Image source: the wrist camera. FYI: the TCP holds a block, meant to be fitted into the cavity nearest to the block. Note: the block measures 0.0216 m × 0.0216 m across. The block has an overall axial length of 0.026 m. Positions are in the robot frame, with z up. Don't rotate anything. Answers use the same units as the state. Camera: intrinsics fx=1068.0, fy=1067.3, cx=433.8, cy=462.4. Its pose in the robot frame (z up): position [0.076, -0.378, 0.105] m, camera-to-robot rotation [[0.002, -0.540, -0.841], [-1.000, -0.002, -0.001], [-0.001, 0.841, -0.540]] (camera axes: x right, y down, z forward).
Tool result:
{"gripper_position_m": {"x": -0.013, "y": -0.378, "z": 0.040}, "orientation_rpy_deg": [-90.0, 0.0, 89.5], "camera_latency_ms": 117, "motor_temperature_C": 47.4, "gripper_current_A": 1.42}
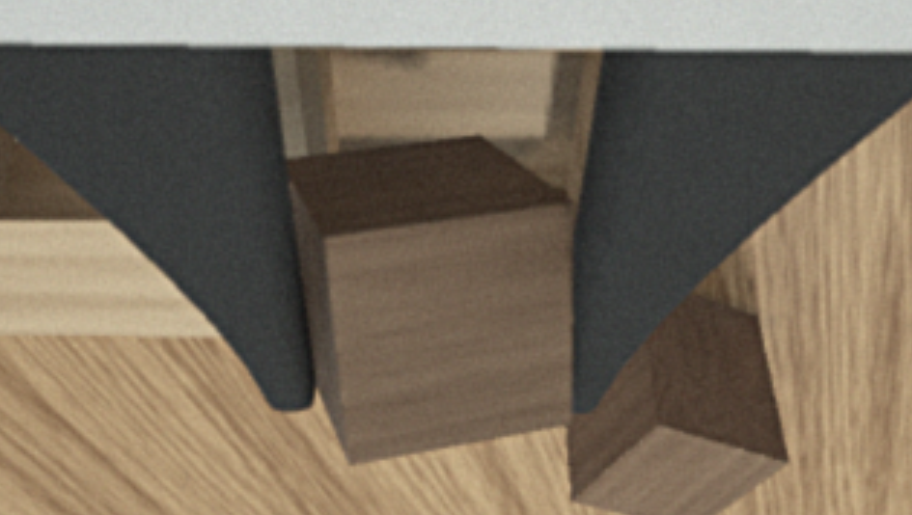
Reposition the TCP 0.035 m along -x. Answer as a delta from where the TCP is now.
{"x": -0.035, "y": 0.000, "z": 0.000}

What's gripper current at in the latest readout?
1.42 A

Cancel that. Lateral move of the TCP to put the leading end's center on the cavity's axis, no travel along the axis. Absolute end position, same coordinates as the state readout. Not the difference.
{"x": -0.010, "y": -0.386, "z": 0.040}
